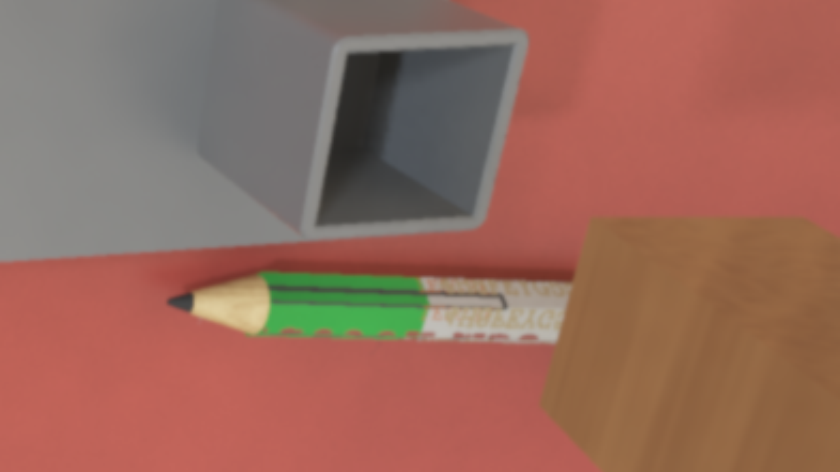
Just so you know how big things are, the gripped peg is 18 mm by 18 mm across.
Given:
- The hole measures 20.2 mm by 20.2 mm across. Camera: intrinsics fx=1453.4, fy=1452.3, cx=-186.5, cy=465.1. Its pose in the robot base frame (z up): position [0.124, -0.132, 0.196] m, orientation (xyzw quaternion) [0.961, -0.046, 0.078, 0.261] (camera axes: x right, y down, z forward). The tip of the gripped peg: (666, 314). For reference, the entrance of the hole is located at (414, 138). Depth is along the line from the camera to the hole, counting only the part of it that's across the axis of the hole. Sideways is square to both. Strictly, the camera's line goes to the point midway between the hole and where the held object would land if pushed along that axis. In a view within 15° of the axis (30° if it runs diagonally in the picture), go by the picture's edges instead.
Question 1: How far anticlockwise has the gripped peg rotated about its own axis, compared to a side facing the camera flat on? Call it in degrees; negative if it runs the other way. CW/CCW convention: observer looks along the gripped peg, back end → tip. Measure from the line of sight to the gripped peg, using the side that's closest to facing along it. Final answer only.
34

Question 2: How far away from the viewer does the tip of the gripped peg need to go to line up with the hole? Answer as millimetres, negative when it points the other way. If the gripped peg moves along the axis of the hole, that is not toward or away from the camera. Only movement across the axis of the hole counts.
1.1

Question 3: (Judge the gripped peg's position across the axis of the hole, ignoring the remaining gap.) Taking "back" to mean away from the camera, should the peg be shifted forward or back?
back

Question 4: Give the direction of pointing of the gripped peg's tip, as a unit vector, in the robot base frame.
[0.17, -0.02, -0.98]

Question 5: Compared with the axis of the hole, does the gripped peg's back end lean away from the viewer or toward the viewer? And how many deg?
9° toward

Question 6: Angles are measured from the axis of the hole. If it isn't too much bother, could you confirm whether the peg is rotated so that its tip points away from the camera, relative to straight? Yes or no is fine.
Yes

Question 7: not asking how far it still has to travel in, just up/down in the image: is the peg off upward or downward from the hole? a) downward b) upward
a

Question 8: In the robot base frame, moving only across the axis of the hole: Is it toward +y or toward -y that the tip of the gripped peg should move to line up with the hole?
+y

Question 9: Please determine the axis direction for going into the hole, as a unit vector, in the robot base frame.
[0.00, 0.00, -1.00]
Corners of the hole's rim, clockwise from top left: (348, 54), (516, 46), (474, 217), (316, 227)
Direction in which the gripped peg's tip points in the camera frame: [0.00, -0.49, 0.87]
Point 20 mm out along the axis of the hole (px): (516, 197)
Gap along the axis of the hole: 46.1 mm
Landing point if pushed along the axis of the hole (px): (395, 151)
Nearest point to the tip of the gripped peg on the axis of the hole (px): (691, 297)
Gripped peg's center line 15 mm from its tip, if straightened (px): (794, 391)
